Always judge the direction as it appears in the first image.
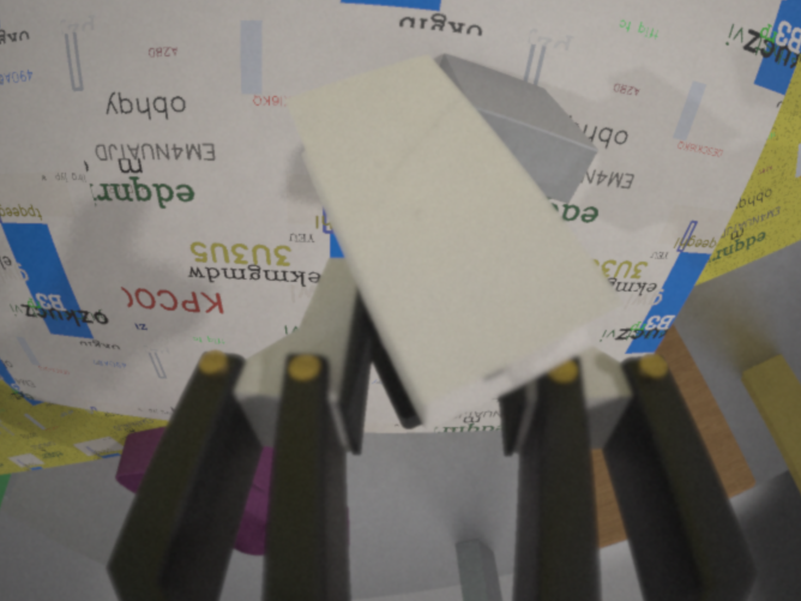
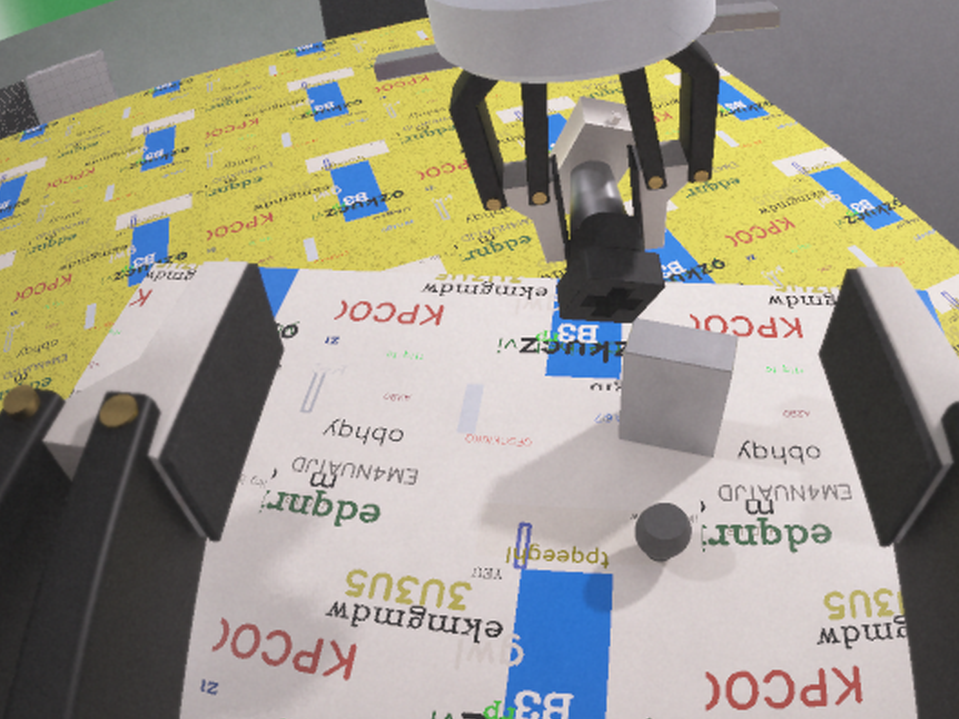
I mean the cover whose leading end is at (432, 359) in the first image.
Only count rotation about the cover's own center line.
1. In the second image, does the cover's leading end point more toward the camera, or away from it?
Toward
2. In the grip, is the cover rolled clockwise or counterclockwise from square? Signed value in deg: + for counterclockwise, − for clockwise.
+26
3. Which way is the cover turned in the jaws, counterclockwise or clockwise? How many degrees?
Counterclockwise, 26°
